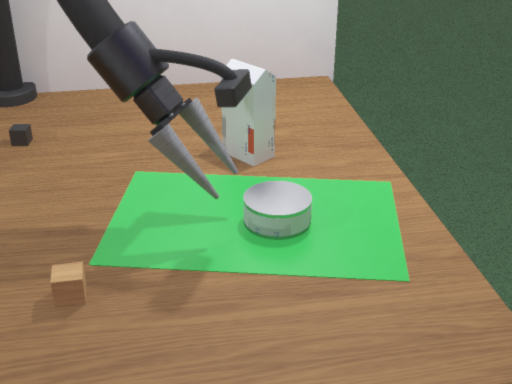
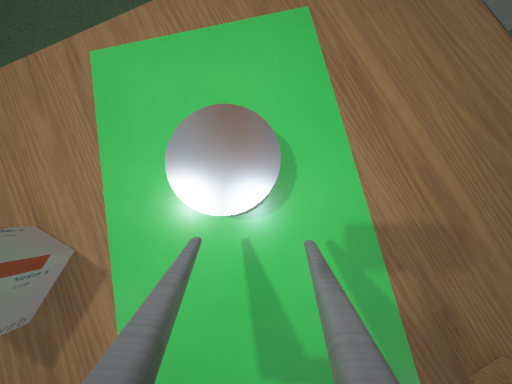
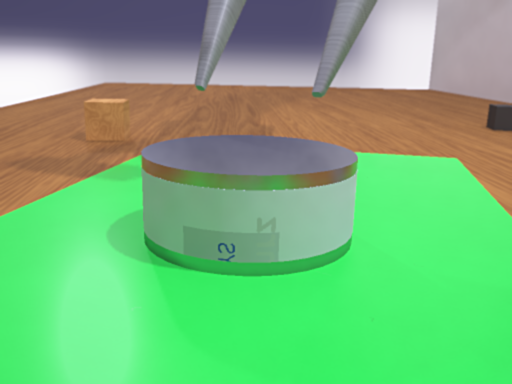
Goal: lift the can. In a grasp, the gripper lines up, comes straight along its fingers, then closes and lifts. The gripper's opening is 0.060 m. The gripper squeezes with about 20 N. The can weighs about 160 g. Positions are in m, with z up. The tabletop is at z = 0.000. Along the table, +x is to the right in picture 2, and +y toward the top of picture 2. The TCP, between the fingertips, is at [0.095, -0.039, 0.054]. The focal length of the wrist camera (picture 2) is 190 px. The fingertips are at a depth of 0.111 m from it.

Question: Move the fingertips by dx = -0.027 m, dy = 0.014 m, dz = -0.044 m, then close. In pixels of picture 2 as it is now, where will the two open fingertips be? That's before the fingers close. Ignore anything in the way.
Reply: [185, 216] and [257, 218]

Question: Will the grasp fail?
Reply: Yes

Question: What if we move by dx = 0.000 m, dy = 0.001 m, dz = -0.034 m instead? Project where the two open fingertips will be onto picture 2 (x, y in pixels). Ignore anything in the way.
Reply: [215, 233] and [293, 235]

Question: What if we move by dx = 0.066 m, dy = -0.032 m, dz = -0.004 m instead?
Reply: [314, 296] and [420, 300]
